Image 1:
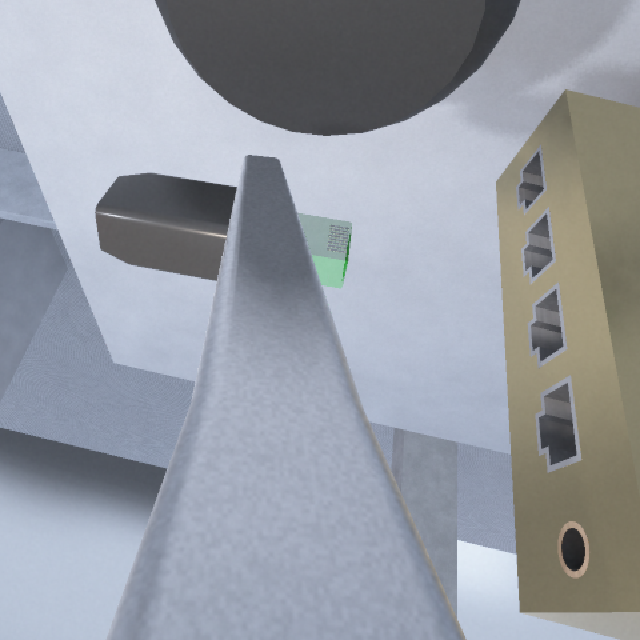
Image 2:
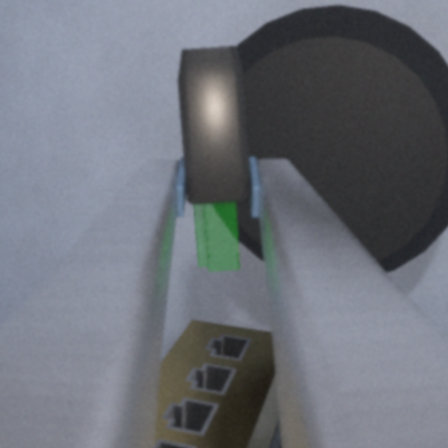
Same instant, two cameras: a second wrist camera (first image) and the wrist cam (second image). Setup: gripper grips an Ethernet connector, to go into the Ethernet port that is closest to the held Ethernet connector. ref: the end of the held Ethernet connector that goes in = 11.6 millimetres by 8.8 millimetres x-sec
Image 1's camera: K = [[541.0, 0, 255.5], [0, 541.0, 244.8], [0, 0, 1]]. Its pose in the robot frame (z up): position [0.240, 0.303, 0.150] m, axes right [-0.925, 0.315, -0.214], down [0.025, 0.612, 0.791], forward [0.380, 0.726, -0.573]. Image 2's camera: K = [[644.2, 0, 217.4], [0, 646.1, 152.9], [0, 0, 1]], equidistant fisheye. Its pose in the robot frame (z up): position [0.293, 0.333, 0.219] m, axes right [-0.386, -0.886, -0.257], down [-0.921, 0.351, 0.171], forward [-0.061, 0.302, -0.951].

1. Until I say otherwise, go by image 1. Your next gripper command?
Tilt the Ethernet connector's rear end 4.3° toward the top of the picture and 5.4° toward the viewer, pivoting on its tip. Twist it 15.1° clockwise, as seen from its rear end. Move the Ethernet connector 3.4 mm toward the bottom of the picture and 4.3 mm away from the viewer. Then push it straight in.
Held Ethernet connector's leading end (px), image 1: [347, 254]
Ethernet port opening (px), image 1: [548, 325]
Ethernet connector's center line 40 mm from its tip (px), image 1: [139, 217]
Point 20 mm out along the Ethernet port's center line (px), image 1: [446, 298]
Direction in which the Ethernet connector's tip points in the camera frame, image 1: [0.98, 0.18, -0.11]
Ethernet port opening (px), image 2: [193, 415]
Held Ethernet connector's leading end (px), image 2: [224, 262]
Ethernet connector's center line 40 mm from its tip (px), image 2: [210, 75]
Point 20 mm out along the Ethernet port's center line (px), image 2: [195, 344]
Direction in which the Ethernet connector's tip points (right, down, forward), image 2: [0.07, 0.98, 0.16]
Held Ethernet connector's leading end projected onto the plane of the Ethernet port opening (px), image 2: [215, 419]
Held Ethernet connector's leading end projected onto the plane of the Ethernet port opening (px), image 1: [565, 310]
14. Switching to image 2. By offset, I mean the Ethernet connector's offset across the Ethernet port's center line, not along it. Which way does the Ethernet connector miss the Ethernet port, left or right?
right
